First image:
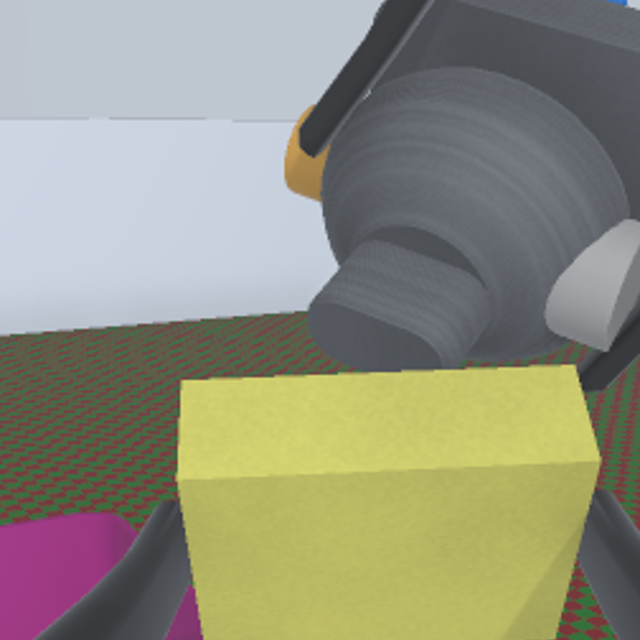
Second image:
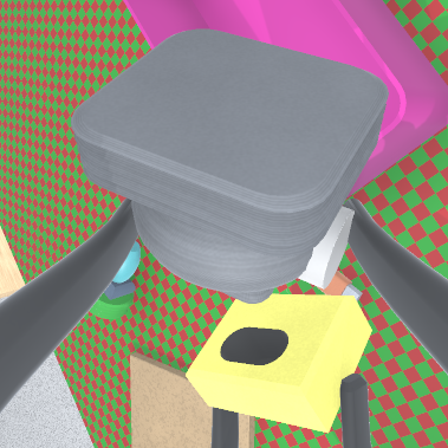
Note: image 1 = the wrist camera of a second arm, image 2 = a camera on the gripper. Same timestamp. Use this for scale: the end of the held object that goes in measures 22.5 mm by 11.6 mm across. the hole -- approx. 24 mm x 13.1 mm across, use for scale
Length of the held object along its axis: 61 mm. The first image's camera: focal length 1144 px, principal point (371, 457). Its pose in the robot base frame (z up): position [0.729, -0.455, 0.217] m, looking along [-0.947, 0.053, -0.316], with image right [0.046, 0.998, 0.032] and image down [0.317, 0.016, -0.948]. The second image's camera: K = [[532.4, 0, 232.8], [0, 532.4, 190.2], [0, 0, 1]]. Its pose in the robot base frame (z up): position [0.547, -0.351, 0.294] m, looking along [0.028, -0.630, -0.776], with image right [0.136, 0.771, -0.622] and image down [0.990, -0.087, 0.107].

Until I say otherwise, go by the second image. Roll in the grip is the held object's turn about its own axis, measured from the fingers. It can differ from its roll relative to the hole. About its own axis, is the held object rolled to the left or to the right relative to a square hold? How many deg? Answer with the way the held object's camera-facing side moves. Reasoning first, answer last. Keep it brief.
Across its tip, its midline runs from (203, 265) to (269, 294)
Square in the fingers, that would run from (197, 279) to (273, 279)
So it's rolled about 28° to the left
=> Left, 28°
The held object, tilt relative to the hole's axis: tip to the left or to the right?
Left
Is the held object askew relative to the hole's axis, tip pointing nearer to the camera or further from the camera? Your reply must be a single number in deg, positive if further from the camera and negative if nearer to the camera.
28
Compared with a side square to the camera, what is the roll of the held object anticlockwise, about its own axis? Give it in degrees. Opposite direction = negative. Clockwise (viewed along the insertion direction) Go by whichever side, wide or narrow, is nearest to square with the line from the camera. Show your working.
Across its tip, its midline runs from (203, 265) to (269, 294)
Square to the camera, that would run from (197, 279) to (273, 279)
So it's rolled about 29° clockwise
=> -29
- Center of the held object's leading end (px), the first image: (374, 347)
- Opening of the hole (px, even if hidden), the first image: (363, 437)
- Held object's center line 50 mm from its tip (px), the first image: (520, 157)
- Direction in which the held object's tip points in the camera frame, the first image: [-0.48, 0.67, -0.57]
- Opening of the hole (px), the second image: (253, 345)
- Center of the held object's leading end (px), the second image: (235, 279)
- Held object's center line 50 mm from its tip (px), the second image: (234, 138)
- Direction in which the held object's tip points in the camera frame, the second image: [0.01, 0.72, 0.70]
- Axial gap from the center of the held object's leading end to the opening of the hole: 21.2 mm
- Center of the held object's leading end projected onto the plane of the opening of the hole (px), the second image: (269, 332)
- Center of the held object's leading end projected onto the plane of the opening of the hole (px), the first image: (387, 464)
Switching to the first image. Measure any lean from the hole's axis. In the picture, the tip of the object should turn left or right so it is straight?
right
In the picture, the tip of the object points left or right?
left
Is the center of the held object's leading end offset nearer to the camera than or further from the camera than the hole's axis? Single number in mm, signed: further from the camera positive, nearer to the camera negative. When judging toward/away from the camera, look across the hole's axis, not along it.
5.5
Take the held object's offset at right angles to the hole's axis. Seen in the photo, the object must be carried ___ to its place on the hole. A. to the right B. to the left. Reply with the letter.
B
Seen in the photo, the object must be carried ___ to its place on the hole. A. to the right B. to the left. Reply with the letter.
B
